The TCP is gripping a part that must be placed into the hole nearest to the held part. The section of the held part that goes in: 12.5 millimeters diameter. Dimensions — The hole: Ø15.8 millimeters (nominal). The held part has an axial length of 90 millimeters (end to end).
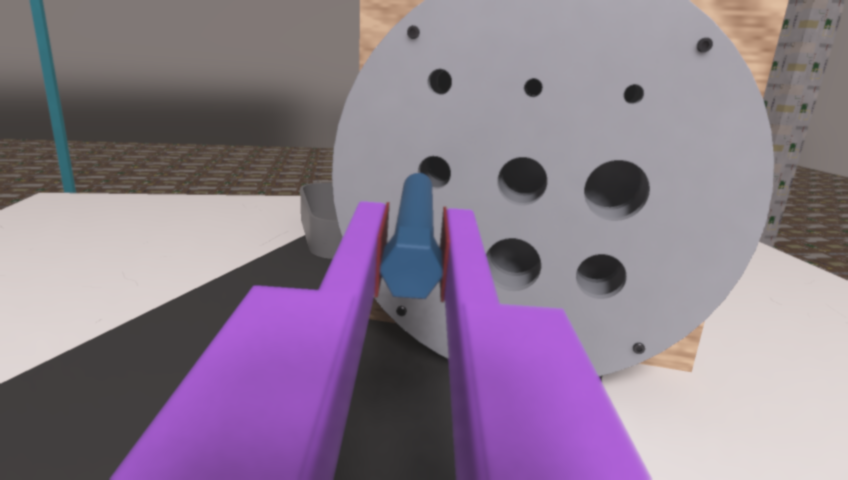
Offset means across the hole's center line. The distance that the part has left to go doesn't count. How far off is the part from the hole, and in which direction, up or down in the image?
2 mm down

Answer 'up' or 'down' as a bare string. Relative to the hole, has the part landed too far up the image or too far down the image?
down

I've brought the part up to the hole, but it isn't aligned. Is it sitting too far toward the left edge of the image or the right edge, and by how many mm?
The left edge, 2 mm

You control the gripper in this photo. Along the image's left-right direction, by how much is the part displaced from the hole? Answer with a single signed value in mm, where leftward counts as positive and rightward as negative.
+2 mm

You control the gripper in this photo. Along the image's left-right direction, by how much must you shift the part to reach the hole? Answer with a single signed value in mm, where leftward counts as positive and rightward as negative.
-2 mm

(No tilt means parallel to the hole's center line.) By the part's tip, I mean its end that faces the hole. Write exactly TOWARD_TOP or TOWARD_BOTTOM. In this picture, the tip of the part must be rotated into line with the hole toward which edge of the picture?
TOWARD_BOTTOM

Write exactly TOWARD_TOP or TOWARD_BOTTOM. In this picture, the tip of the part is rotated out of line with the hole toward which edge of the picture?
TOWARD_TOP

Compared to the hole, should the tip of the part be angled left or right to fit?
Right.

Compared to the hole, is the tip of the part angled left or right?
Left.

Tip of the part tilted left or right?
Left
